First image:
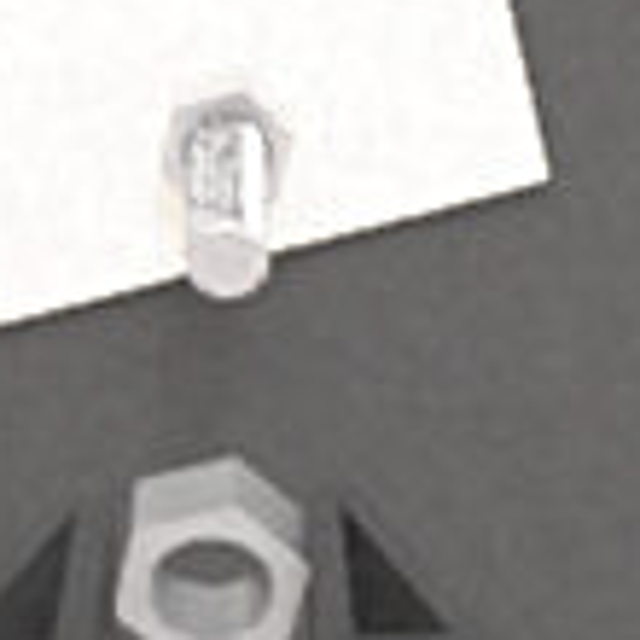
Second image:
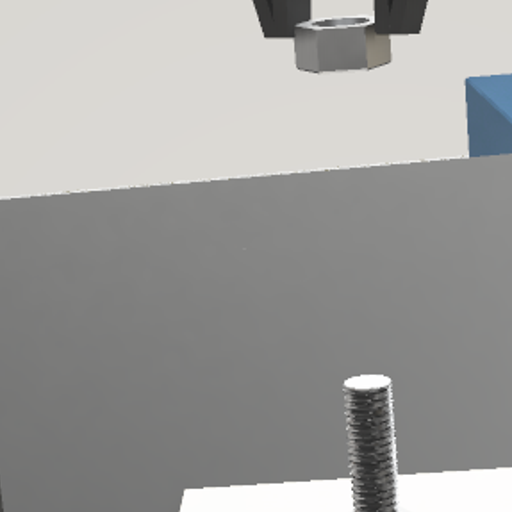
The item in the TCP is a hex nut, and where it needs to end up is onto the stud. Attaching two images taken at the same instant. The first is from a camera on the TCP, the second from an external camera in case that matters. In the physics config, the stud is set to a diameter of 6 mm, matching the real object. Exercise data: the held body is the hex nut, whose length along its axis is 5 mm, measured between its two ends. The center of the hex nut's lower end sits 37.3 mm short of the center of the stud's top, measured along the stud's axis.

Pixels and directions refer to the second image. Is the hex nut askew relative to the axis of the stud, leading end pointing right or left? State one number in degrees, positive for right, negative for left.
0.1
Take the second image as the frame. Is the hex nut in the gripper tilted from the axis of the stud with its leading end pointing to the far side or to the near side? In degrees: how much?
Far side, 0.2°
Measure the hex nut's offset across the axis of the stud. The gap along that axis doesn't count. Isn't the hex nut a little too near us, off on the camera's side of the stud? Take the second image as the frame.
No
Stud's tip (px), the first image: [226, 262]
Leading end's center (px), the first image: [211, 536]
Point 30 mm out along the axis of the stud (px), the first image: [225, 497]
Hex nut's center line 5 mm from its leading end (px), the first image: [210, 589]
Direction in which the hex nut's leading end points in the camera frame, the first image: [-0.02, -0.56, 0.83]
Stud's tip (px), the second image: [367, 381]
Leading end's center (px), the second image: [344, 66]
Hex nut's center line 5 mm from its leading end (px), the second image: [340, 23]
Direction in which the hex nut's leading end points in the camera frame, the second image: [0.07, 0.94, 0.33]
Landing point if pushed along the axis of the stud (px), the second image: [366, 376]
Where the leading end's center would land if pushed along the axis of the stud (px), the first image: [215, 233]
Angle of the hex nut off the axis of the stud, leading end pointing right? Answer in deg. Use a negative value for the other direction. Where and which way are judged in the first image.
0.0
